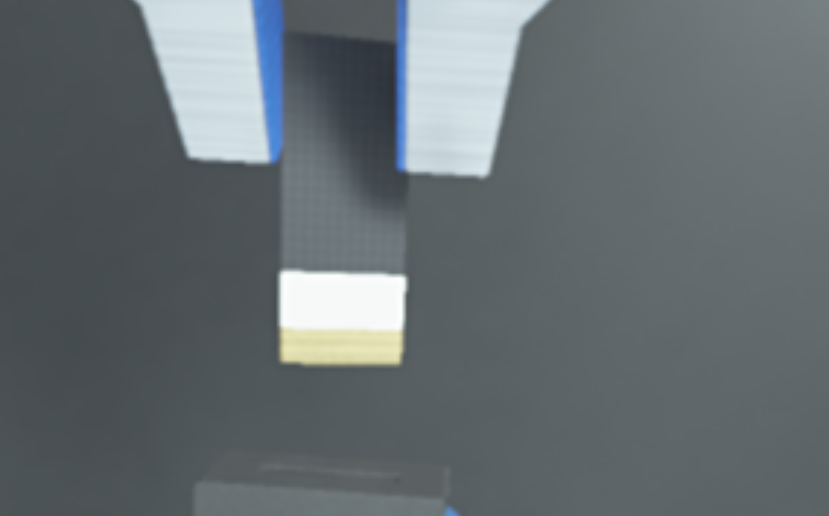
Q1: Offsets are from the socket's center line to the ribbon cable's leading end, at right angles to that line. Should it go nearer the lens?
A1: Yes

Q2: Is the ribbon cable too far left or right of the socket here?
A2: right

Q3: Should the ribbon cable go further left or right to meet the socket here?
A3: left
